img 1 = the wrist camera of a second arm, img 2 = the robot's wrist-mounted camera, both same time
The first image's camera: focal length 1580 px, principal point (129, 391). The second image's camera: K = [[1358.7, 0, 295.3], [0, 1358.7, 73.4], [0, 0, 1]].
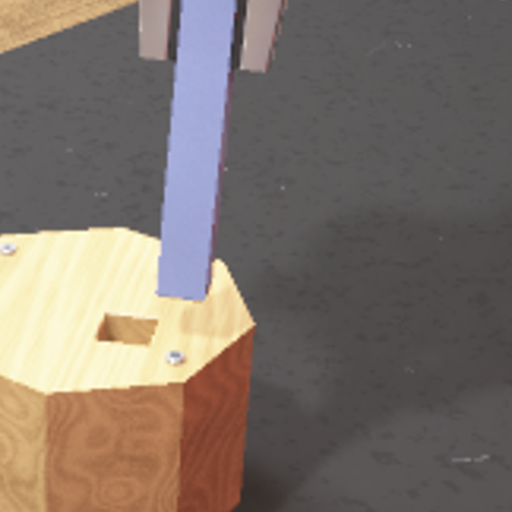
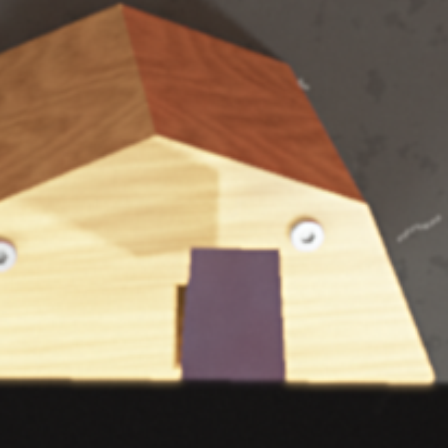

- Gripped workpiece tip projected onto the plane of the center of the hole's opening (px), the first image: (181, 334)
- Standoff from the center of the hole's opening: 10.7 mm
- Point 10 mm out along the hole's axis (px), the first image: (128, 289)
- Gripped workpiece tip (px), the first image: (183, 292)
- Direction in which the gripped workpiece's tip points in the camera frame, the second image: [-0.03, -0.35, 0.93]
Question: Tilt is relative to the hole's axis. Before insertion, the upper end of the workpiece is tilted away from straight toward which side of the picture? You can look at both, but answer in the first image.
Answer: Right
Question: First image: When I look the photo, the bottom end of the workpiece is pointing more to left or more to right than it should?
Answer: left
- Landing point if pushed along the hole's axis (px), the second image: (220, 241)
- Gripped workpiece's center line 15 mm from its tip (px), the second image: (233, 353)
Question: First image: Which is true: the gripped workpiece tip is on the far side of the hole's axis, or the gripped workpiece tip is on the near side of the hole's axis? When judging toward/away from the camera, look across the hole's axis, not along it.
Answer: Near side
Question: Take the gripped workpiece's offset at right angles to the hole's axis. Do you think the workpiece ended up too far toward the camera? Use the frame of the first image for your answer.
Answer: Yes
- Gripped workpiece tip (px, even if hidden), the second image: (234, 284)
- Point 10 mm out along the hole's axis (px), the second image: (235, 366)
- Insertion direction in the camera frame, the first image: [-0.03, 0.84, 0.55]
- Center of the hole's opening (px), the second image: (222, 323)
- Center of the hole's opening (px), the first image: (127, 328)
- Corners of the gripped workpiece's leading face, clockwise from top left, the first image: (165, 282), (208, 288), (202, 302), (158, 296)
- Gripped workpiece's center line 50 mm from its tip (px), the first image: (206, 61)
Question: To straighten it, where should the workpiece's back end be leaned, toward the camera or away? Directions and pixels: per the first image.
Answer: It should be leaned toward the camera.
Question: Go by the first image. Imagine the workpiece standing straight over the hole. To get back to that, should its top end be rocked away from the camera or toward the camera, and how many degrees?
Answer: Toward the camera, 10 degrees.
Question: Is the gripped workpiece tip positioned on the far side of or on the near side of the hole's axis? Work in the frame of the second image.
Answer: Near side
